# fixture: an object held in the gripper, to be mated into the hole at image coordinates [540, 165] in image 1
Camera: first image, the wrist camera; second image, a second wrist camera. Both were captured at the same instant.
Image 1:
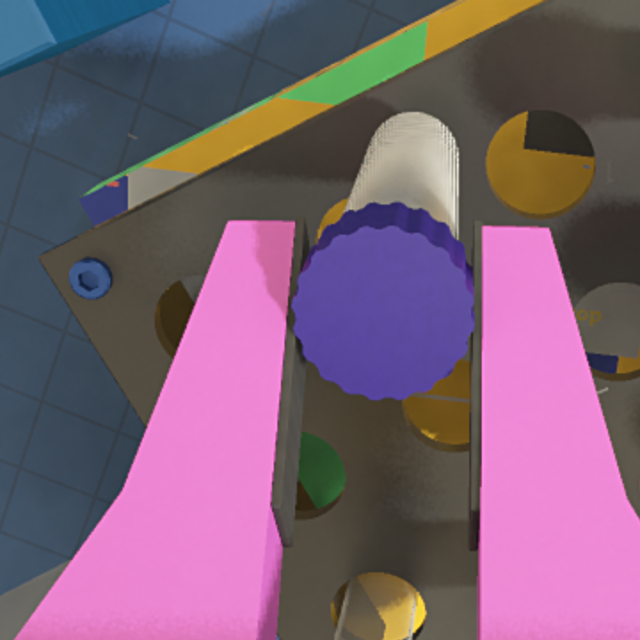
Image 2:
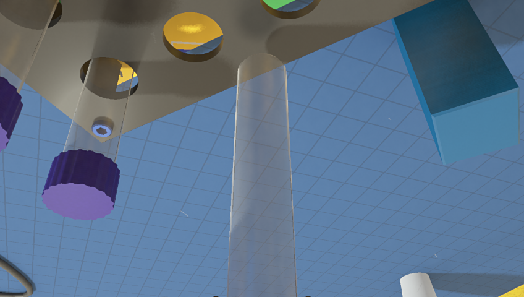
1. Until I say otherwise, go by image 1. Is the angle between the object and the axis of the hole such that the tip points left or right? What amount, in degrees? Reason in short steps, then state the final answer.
Tip at (413, 156)
50 mm back along its center line: (393, 261)
If it were straight, that would be at (367, 272)
The difference has a component of 26.2 px right
At about 11.57 px/mm, that's 26.2 / 11.57 = 2.3 mm
Its back end leans asin(2.3 / 50) = 3° that way, so its tip points left
Final answer: 3° left
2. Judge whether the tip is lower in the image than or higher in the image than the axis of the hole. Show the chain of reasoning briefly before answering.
Tip at (413, 156), hole at (540, 165)
Gap along the axis ≈ 9.0 mm
Pushed straight in, it lands at (419, 142)
Its miss has a component of 22.6 px up in the image
Scale that way ≈ 7.8 px/mm
Offset = 22.6 / 7.8 = 2.9 mm
Final answer: higher
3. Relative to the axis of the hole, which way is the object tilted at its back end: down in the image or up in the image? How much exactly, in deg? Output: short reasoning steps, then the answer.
Tip at (413, 156)
50 mm back along its center line: (393, 261)
If it were straight, that would be at (367, 272)
The difference has a component of 10.8 px up in the image
At about 11.23 px/mm, that's 10.8 / 11.23 = 1.0 mm
Its back end leans asin(1.0 / 50) = 1° that way, so its tip points down in the image
Final answer: 1° up
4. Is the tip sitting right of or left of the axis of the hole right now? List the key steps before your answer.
Tip at (413, 156), hole at (540, 165)
Gap along the axis ≈ 9.0 mm
Pushed straight in, it lands at (419, 142)
Its miss has a component of 121.3 px left
Scale that way ≈ 7.77 px/mm
Offset = 121.3 / 7.77 = 15.6 mm
Final answer: left
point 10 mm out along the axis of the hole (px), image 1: (541, 182)
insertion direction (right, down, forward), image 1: [0.03, -0.39, 0.92]
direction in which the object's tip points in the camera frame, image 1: [-0.02, -0.38, 0.93]
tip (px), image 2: (262, 70)
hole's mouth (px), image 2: (193, 38)
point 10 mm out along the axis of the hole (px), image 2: (190, 66)
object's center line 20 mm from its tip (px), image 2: (262, 138)
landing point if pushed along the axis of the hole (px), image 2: (260, 45)
